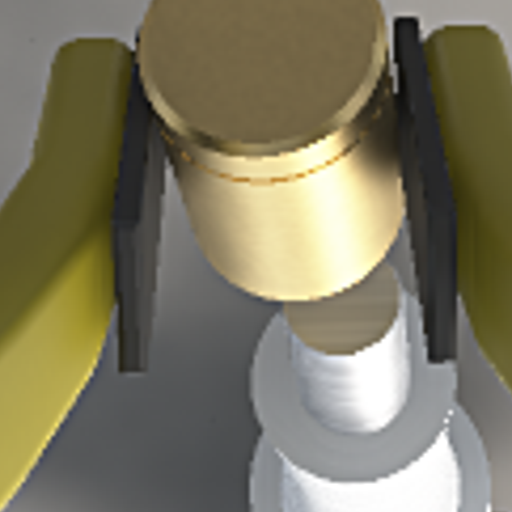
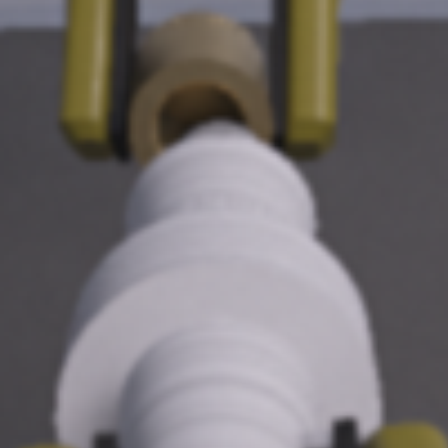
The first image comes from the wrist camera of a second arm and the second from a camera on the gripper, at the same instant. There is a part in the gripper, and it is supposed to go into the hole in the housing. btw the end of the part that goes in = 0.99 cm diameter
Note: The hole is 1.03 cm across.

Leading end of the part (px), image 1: (341,297)
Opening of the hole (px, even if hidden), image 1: (296,193)
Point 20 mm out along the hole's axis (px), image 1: (319,296)
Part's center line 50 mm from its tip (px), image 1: (369,486)
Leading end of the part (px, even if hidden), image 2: (220,167)
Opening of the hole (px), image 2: (200,127)
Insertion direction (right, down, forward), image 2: [-0.07, -0.24, 0.97]
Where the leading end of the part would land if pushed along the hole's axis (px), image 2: (217,119)
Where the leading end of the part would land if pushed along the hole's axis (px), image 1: (322,203)
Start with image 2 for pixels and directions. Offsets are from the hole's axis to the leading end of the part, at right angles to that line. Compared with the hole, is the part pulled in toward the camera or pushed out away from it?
Pulled in
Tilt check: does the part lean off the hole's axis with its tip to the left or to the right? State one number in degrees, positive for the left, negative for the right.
-1
